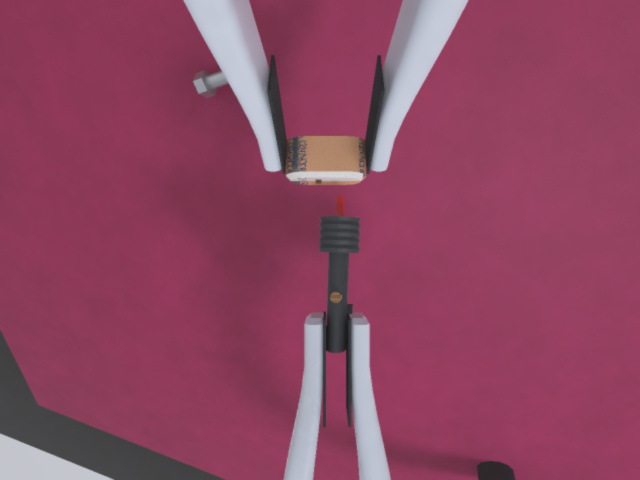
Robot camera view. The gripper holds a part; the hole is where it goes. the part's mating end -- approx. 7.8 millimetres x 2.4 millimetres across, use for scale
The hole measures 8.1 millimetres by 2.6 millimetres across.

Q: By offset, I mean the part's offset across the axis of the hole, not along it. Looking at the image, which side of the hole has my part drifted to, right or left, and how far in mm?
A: Right, 9.2 mm

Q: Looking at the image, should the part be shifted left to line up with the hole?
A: Yes

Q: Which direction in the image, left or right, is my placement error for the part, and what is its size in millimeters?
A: Right, 9.2 mm

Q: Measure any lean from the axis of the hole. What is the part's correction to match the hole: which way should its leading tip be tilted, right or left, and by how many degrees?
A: Left, 2 degrees

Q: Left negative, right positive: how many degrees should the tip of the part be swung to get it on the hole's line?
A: -2°
